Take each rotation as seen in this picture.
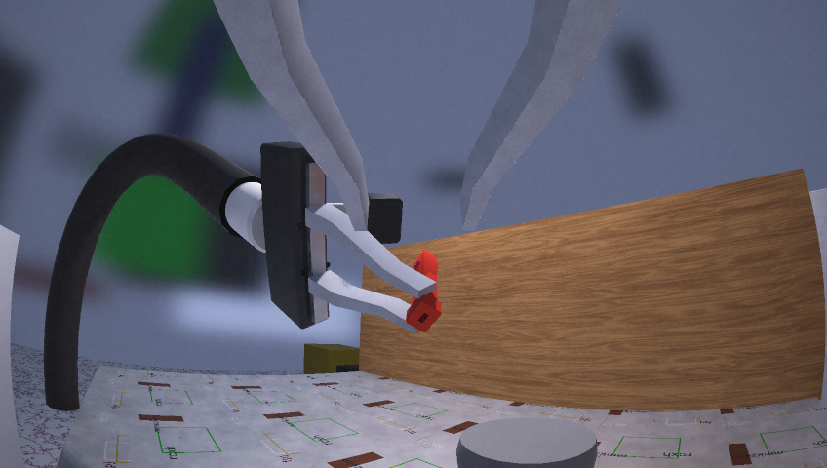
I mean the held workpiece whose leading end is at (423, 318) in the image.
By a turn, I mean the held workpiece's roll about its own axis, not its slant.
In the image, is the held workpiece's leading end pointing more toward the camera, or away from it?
toward
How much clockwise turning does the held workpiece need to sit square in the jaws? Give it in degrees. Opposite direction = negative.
-30
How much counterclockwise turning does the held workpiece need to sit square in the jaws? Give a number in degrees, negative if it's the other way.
30
